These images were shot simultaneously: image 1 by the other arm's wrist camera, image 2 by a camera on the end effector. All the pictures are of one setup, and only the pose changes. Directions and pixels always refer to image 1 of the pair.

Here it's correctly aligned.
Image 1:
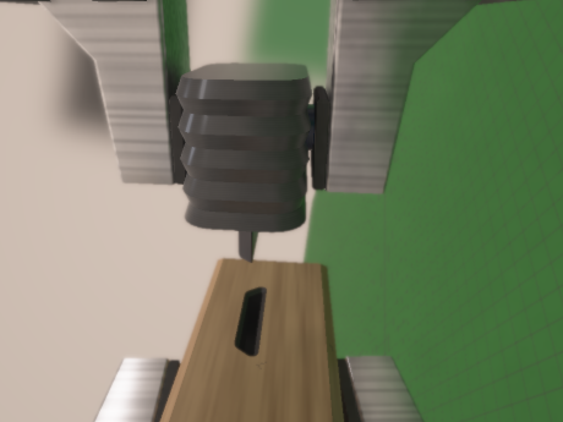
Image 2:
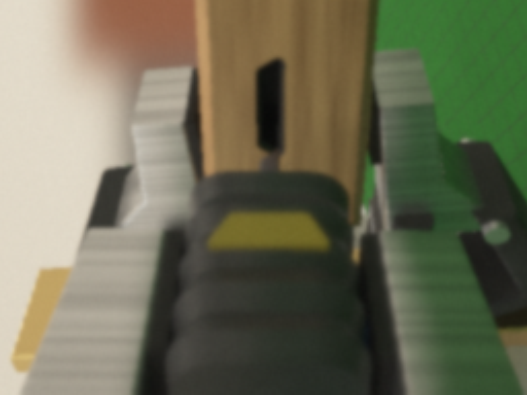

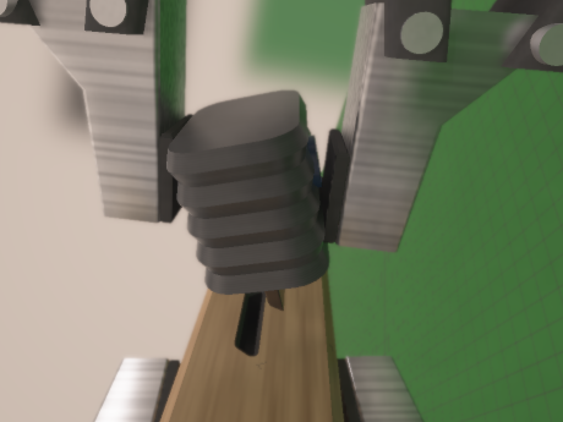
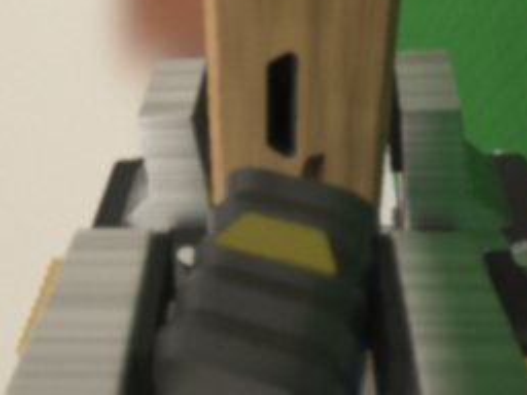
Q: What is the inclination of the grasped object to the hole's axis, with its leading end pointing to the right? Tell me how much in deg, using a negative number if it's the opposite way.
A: +12
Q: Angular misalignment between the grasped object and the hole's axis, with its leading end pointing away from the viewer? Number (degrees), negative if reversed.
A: +4
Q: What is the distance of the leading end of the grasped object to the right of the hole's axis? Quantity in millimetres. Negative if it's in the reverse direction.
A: +5.0
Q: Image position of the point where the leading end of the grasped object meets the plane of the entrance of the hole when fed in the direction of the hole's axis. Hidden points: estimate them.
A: (277, 333)

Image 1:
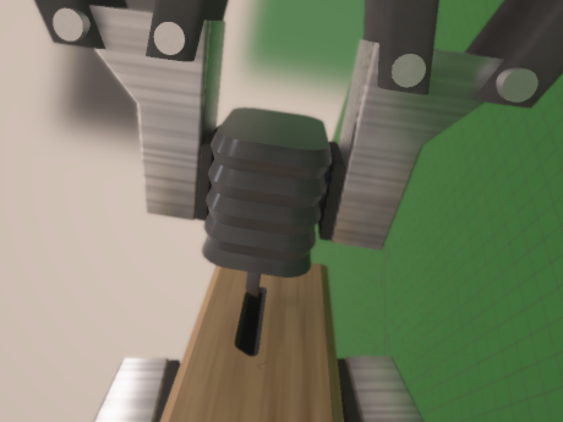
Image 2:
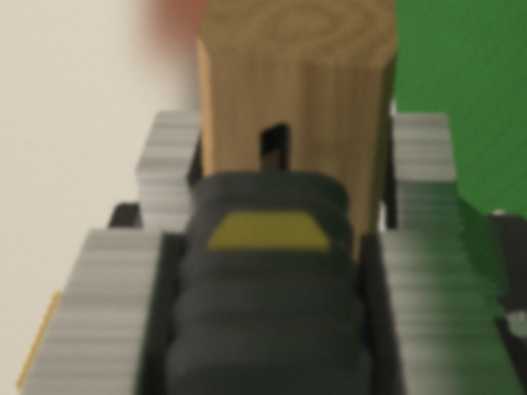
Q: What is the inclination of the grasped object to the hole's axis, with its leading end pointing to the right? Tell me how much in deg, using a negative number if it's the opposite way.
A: -7
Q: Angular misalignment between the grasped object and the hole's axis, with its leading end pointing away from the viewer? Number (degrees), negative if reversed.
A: +1
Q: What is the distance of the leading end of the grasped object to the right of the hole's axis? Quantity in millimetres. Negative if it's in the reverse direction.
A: +0.8
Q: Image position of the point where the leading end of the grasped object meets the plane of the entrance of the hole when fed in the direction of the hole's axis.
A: (255, 304)

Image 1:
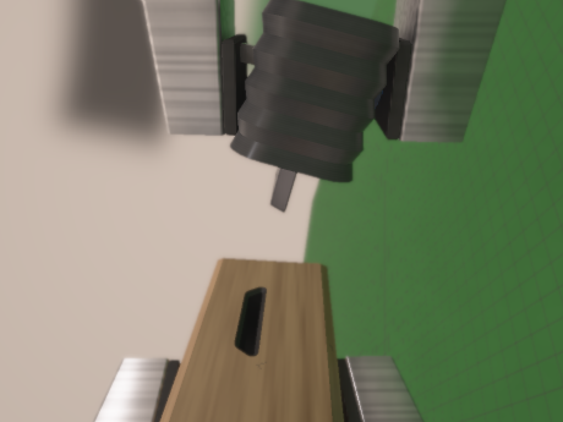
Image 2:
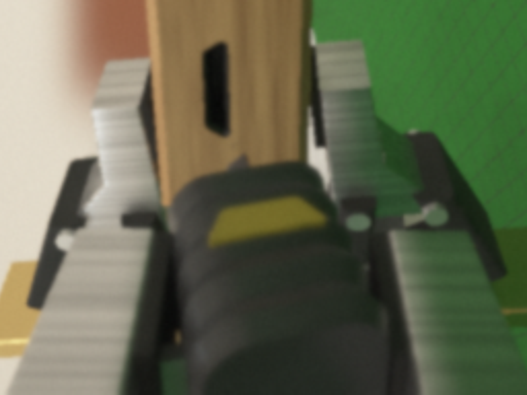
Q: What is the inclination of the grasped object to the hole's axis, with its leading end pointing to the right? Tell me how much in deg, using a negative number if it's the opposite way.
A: -14
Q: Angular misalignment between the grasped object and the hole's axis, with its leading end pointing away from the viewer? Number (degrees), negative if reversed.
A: -2
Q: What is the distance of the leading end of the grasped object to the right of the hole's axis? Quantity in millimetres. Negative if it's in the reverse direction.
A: +5.0
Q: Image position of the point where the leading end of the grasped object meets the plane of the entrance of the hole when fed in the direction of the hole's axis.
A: (276, 316)
